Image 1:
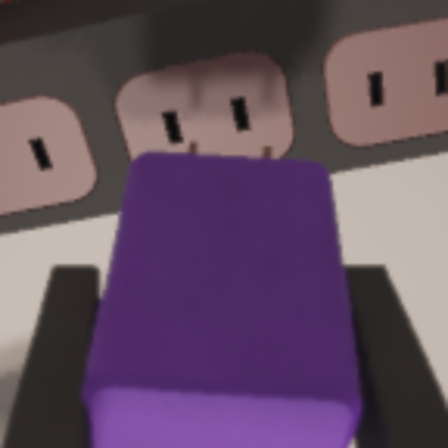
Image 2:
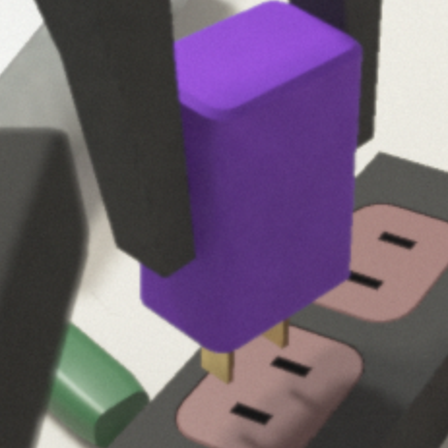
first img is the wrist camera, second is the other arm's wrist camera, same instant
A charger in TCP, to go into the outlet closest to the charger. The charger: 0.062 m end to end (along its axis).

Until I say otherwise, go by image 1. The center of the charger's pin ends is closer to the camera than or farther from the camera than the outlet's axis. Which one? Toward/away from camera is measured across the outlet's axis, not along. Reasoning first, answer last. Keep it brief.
Image 1: leading end at [229, 157], outlet at [206, 121]
Image 2: leading end at [245, 357], outlet at [271, 389]
Let g be the gap along the axis, d the offset away from image 1's camera, and s the offset to the right in image 1
s ≈ 3.2 mm
In image 1 it looks 6.9 mm out along the axis: 0.55 g + 0.83 d - 0.02 s = 6.9
In image 2 it looks -3.6 mm across the axis (right is positive): -0.73 d - 0.68 s = -3.6
Solving: g = 9.7 mm, d = 2.0 mm
Answer: Farther
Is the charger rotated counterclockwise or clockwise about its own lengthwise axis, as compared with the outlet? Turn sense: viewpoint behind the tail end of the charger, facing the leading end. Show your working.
Across its leading end, its midline runs from [189, 155] to [269, 160]
Matched to the outlet, that would run from [189, 163] to [269, 152]
So it's rolled about 13° clockwise
Answer: Clockwise
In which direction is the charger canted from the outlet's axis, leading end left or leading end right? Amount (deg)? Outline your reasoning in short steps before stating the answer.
Leading end at [229, 157]
50 mm back along its center line: [221, 371]
If it were straight, that would be at [260, 385]
The difference has a component of 36.6 px left
At about 7.78 px/mm, that's 36.6 / 7.78 = 4.7 mm
Its tail end leans asin(4.7 / 50) = 5° that way, so its leading end points right
Answer: 5 degrees right
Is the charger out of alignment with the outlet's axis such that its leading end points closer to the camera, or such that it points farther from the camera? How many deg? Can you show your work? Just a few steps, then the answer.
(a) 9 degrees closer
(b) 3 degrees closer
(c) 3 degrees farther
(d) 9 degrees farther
If it were straight, the charger would be seen about 36° from end-on
It's seen about 33° from end-on
Its tail end leans 36 - 33 = 3° closer to the camera, so its leading end points farther from the camera
Answer: c
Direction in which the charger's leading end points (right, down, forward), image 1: [0.10, -0.60, 0.79]
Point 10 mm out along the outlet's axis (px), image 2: [265, 348]
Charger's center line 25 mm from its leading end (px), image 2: [247, 243]
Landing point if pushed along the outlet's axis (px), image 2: [251, 397]
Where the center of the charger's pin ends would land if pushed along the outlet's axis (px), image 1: [225, 127]
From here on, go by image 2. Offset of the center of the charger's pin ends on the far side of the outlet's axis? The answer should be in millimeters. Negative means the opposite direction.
-1.1
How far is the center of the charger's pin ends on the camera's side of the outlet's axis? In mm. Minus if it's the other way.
1.1
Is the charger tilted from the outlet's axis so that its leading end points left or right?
Left
